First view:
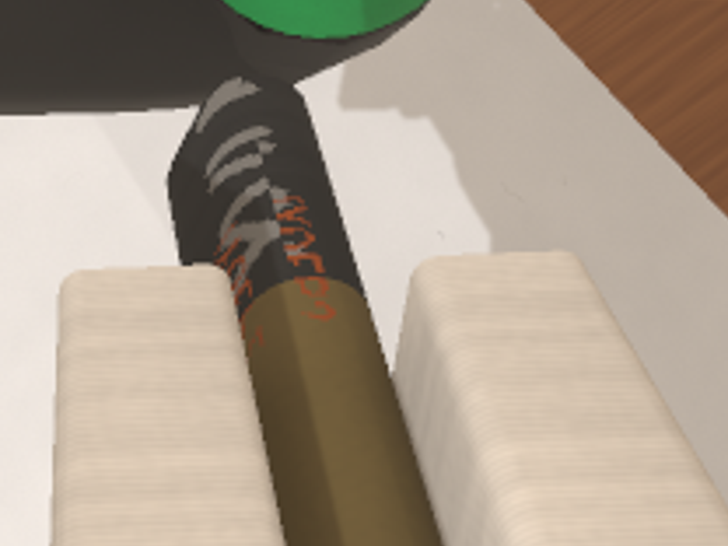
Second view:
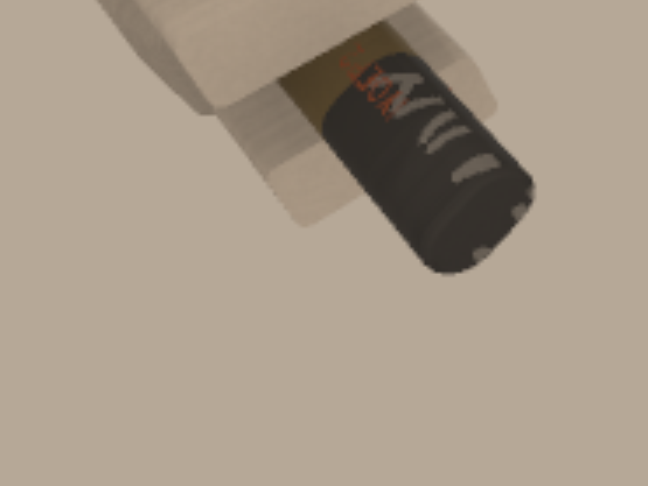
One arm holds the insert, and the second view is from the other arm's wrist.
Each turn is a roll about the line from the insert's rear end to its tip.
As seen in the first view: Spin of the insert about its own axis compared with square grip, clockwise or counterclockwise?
Clockwise
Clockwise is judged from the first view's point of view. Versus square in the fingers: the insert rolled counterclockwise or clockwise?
Clockwise
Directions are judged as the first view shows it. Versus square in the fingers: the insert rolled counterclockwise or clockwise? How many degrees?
Clockwise, 22°
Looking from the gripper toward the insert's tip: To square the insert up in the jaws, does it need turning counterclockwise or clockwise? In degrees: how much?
Counterclockwise, 22°
